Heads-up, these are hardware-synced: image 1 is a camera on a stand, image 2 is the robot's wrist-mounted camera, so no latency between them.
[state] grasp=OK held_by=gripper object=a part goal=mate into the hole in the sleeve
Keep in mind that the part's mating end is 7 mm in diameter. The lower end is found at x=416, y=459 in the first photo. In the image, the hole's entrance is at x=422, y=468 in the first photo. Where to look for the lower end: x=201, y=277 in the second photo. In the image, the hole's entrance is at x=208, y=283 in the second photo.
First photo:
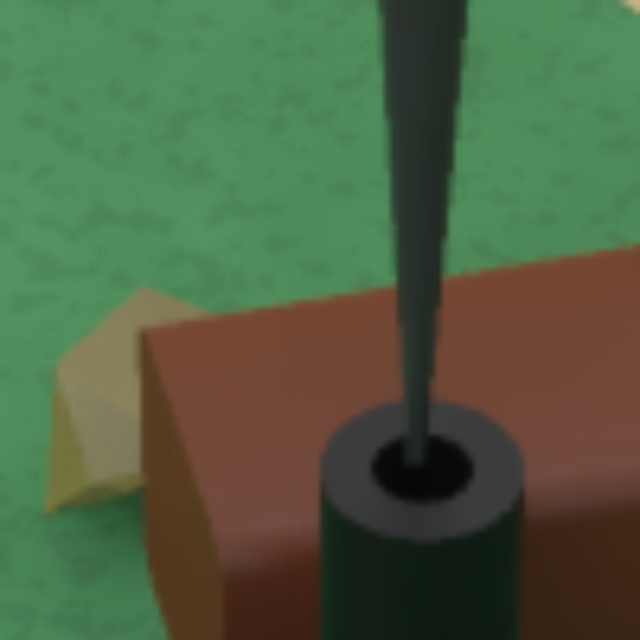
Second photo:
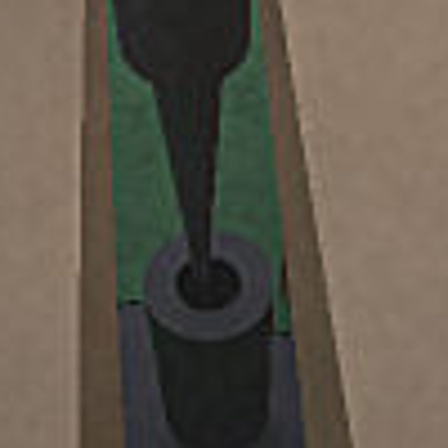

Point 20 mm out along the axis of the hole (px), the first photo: x=426, y=262
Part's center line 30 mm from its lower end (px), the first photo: x=421, y=142
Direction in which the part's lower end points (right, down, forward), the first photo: [0.04, 0.74, 0.67]
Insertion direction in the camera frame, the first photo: [0.04, 0.74, 0.67]
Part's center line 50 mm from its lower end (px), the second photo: x=184, y=43
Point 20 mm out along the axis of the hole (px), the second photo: x=203, y=209
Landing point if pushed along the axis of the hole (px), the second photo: x=201, y=282
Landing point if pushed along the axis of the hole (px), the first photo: x=415, y=473
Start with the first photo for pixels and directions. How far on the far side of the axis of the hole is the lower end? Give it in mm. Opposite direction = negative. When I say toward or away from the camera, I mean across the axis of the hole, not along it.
-0.6
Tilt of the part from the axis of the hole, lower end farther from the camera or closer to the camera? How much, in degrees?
0°
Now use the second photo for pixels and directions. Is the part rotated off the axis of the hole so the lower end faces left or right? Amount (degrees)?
0°
